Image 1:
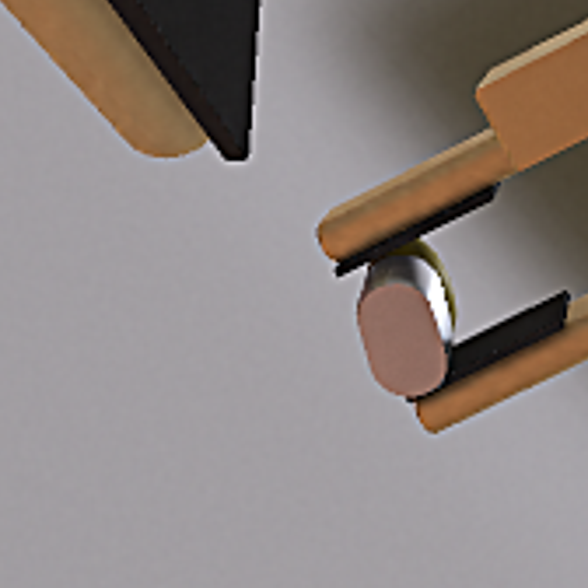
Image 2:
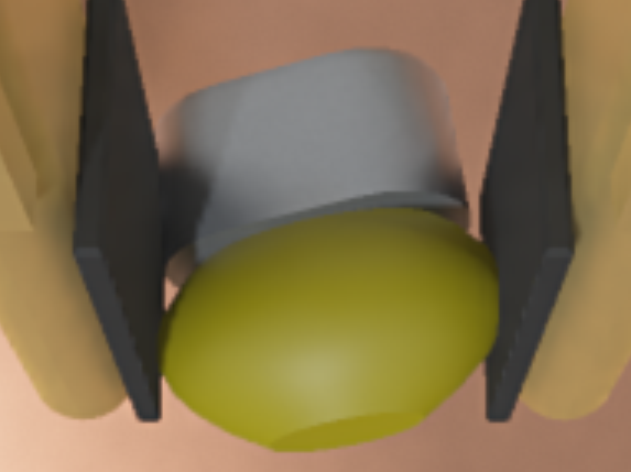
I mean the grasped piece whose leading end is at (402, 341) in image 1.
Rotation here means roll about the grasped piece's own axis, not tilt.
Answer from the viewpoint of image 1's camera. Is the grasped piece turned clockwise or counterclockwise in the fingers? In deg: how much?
Clockwise, 15.6°
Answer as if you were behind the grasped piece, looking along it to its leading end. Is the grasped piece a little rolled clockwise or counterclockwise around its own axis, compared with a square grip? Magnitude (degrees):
Counterclockwise, 15.6°
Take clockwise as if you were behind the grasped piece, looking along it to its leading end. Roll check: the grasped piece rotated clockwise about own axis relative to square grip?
No
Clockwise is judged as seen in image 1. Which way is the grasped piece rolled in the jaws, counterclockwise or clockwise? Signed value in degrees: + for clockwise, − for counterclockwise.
15.6
